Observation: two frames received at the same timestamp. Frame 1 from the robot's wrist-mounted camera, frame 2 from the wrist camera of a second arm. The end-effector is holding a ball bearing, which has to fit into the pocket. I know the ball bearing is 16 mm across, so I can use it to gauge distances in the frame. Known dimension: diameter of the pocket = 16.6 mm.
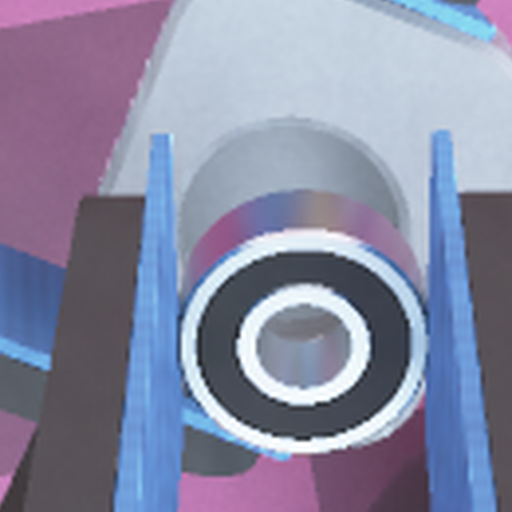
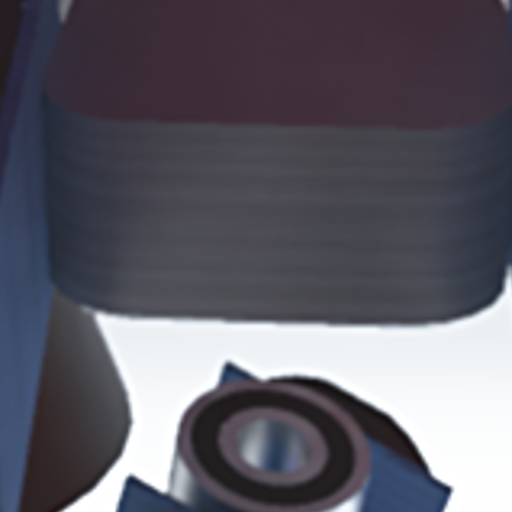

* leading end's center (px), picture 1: x=302, y=301
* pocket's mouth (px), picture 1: x=288, y=237
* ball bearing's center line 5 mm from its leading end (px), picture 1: x=303, y=337
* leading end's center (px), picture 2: x=273, y=445
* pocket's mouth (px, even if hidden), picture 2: x=254, y=228
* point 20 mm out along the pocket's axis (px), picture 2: x=254, y=447
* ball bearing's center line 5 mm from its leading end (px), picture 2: x=263, y=492
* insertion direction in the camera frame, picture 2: [0.01, -0.94, -0.35]
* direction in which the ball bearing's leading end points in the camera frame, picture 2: [0.17, -0.89, -0.43]
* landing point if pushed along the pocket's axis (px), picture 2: x=274, y=225
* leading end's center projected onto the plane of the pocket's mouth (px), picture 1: x=301, y=222
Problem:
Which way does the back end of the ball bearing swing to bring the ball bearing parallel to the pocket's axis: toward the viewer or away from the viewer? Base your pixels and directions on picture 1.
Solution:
toward
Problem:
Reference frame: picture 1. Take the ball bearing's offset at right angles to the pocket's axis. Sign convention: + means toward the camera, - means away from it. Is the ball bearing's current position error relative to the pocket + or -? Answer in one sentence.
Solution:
The error is +.
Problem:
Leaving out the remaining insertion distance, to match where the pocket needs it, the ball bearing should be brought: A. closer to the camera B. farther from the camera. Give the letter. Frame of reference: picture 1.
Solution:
B
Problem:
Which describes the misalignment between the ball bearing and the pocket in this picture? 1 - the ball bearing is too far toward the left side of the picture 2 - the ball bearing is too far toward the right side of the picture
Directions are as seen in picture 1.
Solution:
2
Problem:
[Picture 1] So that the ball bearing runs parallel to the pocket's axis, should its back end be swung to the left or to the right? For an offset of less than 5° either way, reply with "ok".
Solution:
ok
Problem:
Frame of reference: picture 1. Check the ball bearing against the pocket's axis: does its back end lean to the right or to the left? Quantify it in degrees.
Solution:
right, 1°
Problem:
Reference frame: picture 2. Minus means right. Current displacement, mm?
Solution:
-1.5 mm
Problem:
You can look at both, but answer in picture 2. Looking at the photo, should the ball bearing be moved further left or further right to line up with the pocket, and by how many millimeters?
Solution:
Further left, 1.5 mm
